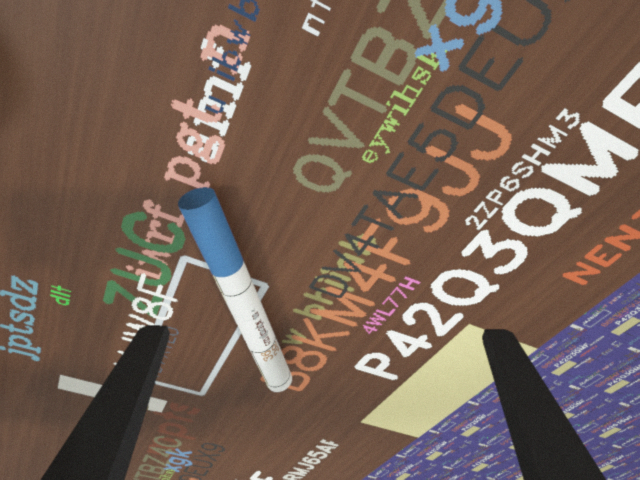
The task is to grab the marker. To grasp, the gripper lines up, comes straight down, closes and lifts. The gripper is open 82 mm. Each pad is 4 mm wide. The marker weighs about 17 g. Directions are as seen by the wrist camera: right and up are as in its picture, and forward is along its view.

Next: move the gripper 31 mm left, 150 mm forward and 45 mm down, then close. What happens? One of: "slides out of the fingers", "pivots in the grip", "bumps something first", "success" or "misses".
success

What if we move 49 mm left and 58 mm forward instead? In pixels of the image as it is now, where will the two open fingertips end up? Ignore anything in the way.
(94, 299) and (303, 301)

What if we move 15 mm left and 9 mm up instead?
(112, 293) and (426, 296)

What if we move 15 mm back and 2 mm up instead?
(145, 334) and (508, 338)

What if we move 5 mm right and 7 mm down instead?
(188, 356) and (504, 359)

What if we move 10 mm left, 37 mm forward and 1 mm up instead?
(177, 304) and (415, 306)

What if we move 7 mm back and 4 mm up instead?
(159, 319) and (493, 323)

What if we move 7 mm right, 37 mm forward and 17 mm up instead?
(226, 257) and (464, 259)

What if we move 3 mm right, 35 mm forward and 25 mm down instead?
(210, 383) and (452, 386)
